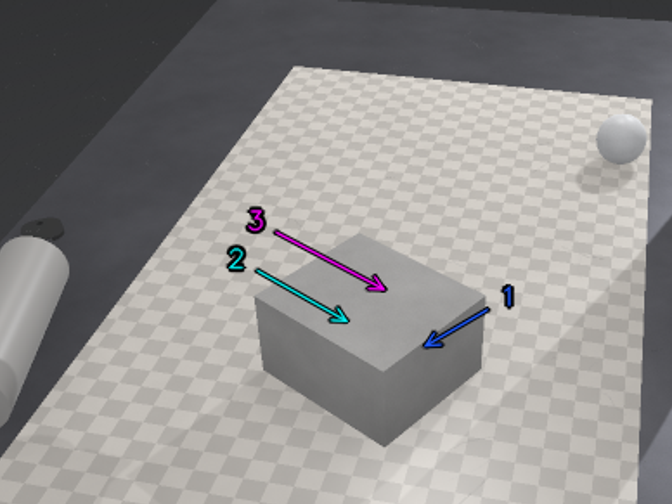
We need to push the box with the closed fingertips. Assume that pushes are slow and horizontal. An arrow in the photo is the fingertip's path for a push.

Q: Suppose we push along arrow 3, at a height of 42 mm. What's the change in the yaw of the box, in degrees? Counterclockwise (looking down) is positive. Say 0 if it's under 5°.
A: -27
